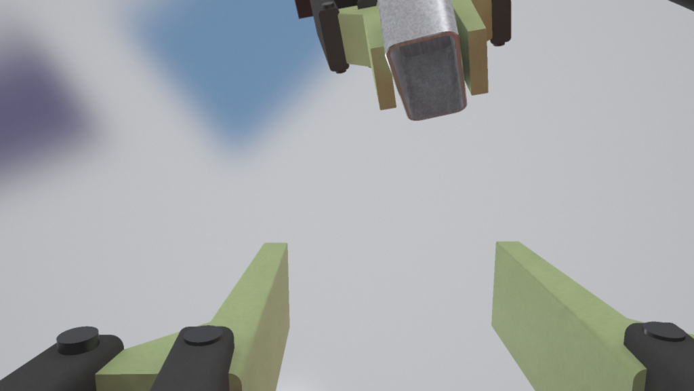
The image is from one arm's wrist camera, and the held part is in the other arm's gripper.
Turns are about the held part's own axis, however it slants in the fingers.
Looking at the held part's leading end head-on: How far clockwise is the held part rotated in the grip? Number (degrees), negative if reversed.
-7
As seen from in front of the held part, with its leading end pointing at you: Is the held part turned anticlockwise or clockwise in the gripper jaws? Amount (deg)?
Anticlockwise, 7°
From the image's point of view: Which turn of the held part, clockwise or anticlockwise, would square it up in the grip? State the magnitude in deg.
Clockwise, 7°
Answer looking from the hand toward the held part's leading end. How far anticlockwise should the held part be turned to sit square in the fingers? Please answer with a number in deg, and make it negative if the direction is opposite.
7
